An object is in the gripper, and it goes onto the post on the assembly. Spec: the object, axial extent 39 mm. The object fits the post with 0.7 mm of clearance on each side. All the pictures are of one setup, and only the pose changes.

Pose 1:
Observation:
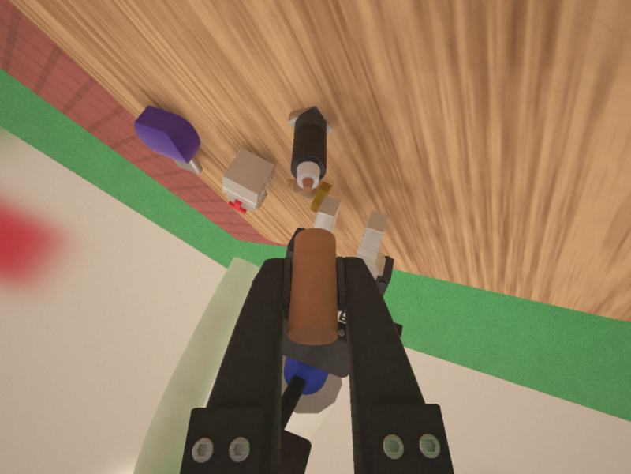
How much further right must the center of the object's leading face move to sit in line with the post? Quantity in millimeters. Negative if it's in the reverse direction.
-4.3
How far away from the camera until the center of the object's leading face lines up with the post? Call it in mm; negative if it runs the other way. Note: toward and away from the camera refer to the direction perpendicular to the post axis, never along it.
13.0
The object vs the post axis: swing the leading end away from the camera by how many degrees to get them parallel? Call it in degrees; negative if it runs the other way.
-1
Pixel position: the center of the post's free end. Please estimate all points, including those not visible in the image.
[307, 189]

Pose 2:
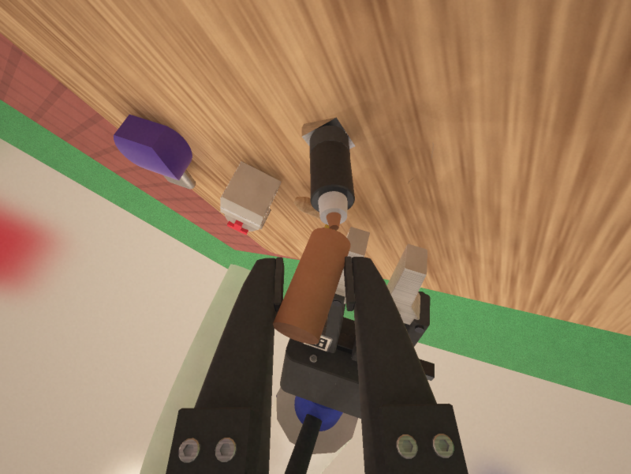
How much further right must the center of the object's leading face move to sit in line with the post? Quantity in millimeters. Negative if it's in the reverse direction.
1.6
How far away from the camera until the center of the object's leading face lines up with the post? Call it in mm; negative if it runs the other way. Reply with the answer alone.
-0.6
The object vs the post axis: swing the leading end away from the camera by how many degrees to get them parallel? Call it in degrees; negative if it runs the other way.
1
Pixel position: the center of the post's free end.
[334, 227]

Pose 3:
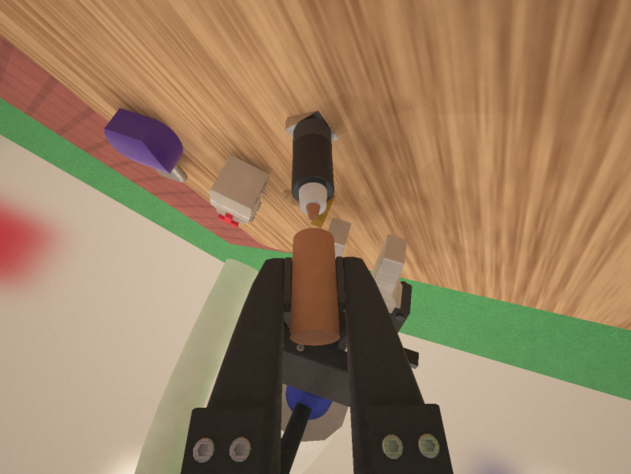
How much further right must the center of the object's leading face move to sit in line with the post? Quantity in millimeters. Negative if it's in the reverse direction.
0.0
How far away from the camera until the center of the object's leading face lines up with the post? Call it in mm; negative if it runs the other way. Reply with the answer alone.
0.0
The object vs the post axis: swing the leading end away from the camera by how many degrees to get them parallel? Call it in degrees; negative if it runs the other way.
0
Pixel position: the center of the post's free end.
[313, 217]

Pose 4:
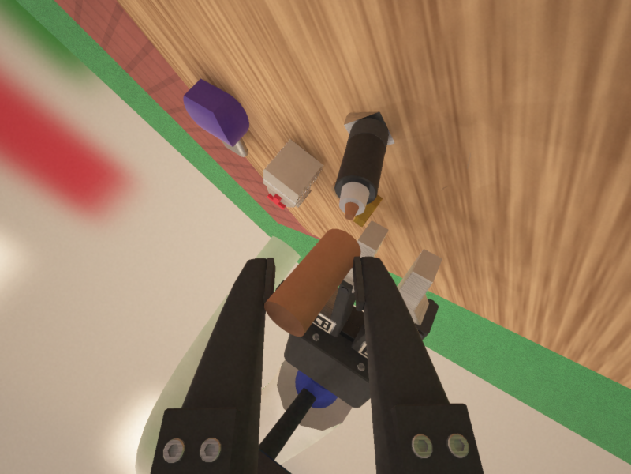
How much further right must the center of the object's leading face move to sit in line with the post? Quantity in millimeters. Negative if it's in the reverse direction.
-0.1
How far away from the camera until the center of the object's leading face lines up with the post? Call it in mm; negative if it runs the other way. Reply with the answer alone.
0.0
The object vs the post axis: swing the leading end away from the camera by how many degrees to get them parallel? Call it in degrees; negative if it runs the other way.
-7
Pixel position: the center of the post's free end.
[349, 217]

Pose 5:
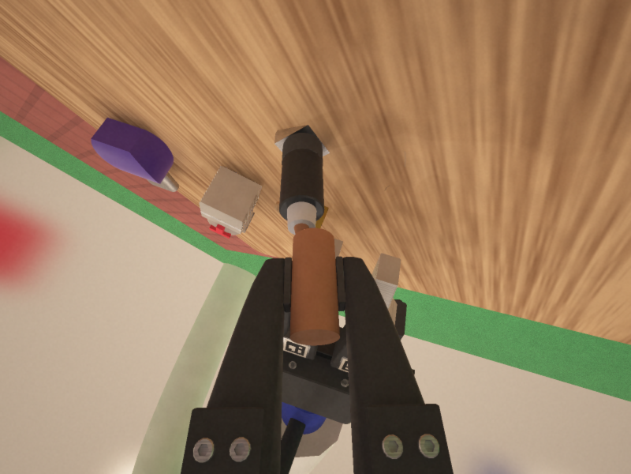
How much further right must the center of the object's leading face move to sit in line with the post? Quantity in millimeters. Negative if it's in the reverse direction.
-4.8
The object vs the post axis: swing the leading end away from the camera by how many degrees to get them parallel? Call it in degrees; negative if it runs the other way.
0
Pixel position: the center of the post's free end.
[301, 239]

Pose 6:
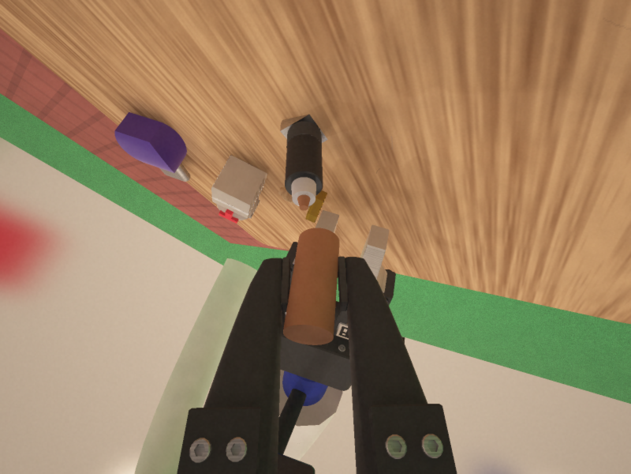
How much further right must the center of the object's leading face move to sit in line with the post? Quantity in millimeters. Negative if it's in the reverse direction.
-6.5
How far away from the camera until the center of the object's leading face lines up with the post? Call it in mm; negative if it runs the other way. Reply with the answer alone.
10.5
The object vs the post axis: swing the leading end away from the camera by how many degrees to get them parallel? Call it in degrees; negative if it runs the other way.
-3
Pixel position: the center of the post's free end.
[303, 208]

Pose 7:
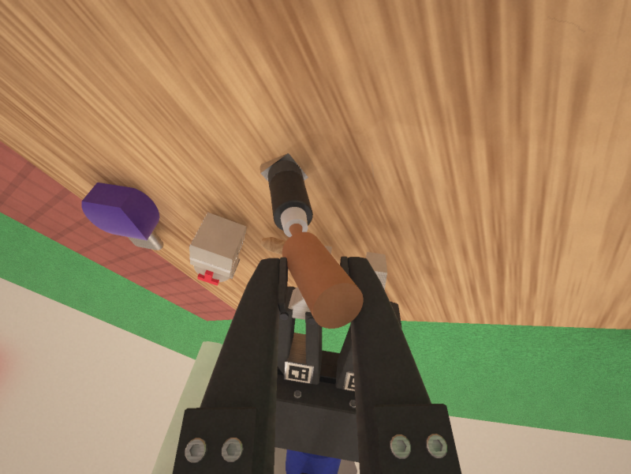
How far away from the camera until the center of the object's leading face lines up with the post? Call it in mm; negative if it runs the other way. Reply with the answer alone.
4.6
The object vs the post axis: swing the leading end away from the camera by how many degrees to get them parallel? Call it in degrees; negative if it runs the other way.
-14
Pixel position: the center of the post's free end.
[297, 236]

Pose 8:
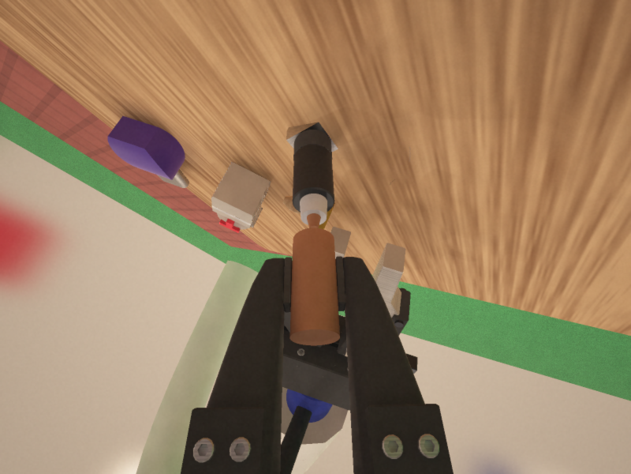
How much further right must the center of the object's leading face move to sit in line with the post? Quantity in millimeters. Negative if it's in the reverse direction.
0.2
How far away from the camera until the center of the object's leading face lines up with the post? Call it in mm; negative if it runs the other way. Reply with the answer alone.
5.0
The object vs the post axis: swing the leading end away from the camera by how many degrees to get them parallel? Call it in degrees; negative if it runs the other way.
0
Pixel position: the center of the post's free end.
[313, 228]
